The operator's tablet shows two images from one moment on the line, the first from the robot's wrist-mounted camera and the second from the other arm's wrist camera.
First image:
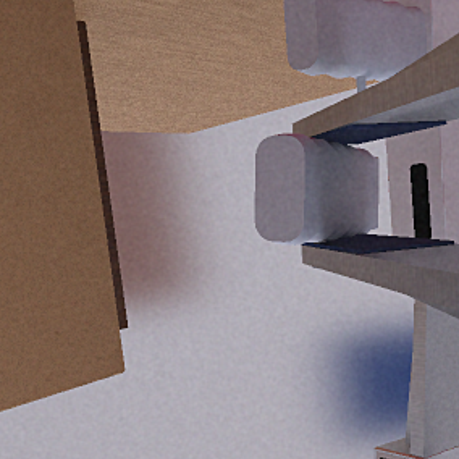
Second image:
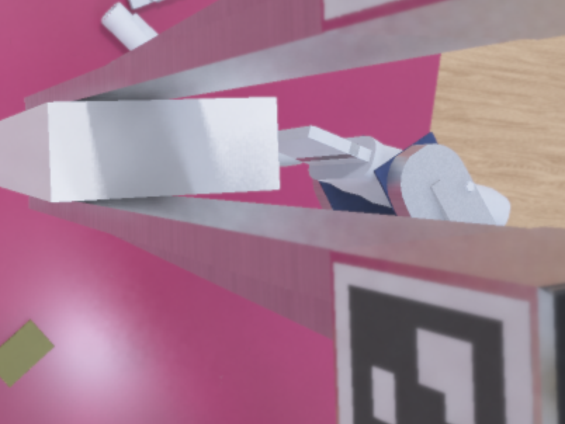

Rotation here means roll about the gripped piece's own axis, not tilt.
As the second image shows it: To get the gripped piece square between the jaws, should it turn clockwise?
Yes
